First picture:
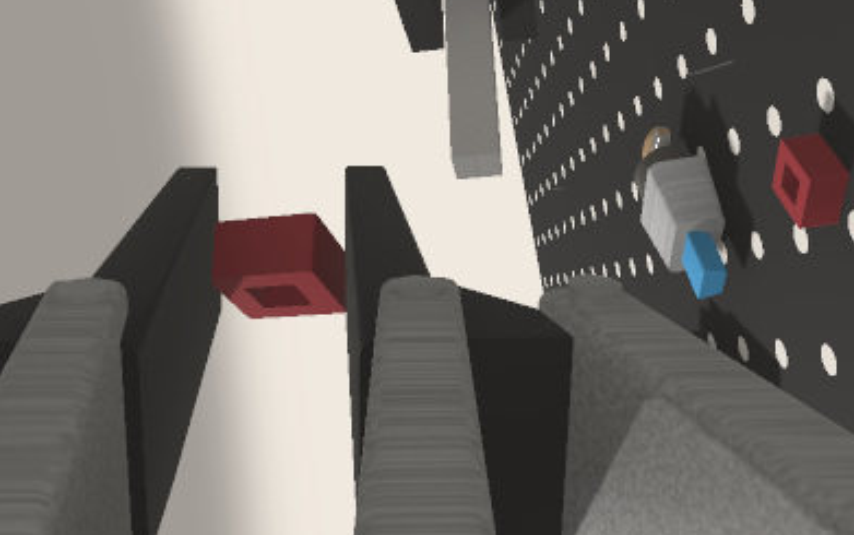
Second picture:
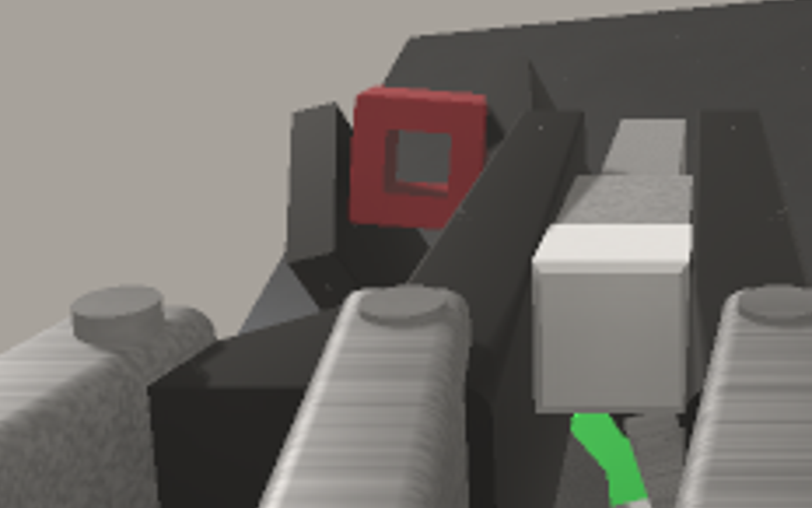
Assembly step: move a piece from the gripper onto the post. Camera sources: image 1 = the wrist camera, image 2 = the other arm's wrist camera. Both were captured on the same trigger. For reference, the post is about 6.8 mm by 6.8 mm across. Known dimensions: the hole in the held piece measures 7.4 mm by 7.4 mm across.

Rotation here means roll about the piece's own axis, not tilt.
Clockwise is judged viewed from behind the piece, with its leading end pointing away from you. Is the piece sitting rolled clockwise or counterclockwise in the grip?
Counterclockwise
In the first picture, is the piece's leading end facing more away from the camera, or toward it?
Away
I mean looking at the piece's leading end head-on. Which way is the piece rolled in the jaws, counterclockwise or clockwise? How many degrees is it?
Clockwise, 19°
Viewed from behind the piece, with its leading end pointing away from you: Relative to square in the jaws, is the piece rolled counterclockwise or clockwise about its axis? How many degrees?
Counterclockwise, 19°
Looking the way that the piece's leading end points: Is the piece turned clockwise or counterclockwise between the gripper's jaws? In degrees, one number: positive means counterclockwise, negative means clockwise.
19
